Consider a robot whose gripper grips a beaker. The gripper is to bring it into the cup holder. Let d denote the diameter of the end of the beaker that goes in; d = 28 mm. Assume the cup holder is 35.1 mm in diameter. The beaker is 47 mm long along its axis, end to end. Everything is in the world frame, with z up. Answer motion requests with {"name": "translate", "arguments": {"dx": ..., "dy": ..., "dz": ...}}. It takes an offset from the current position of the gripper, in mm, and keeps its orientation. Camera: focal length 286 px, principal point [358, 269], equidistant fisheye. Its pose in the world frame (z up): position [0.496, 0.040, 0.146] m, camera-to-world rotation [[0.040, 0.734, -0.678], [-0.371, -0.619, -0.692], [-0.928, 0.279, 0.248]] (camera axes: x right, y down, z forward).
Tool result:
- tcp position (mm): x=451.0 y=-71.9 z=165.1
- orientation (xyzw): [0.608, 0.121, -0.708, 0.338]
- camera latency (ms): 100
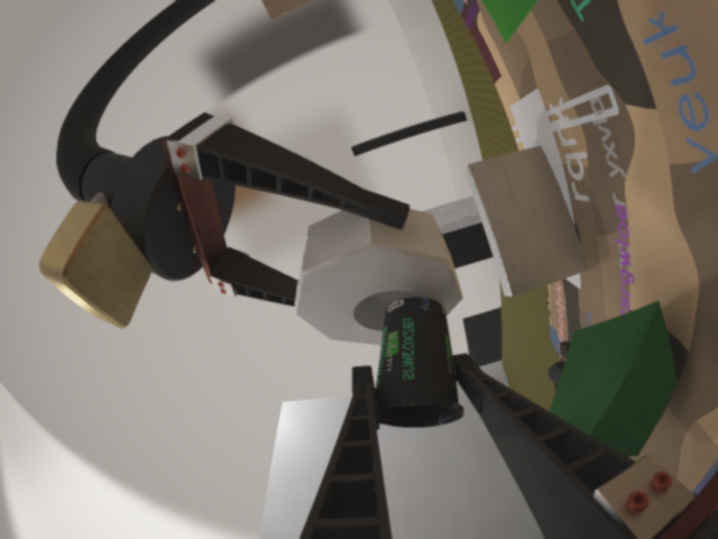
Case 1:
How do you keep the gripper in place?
{"name": "translate", "arguments": {"dx": 0.0, "dy": 0.0, "dz": 0.0}}
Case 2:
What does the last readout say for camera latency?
100 ms
